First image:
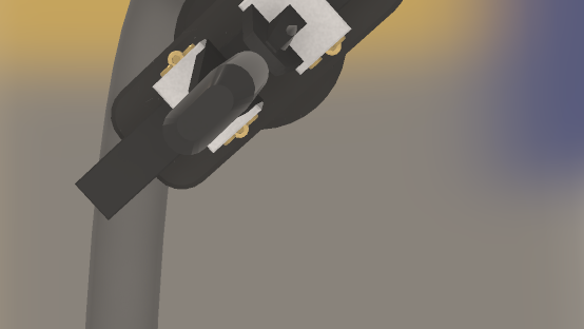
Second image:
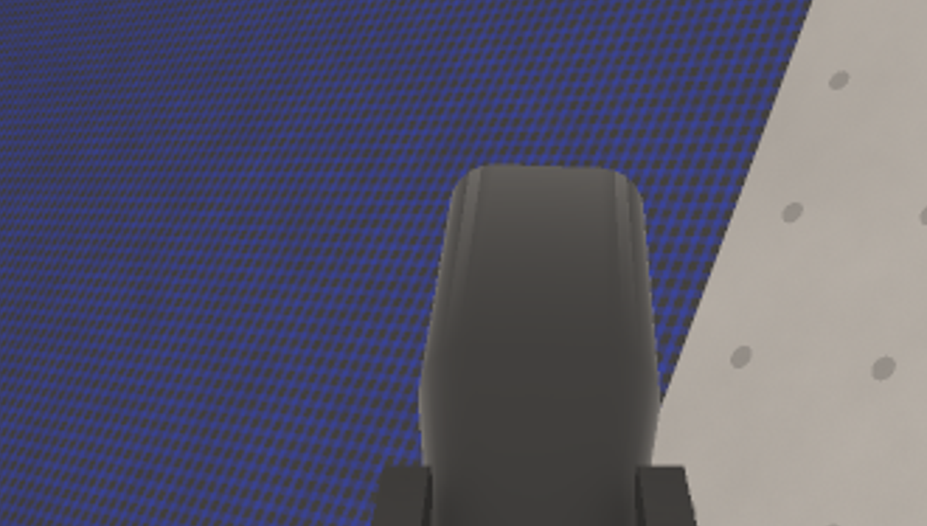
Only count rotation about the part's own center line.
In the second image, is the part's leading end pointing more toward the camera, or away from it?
Away
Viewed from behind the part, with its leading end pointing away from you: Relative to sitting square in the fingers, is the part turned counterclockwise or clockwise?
Clockwise
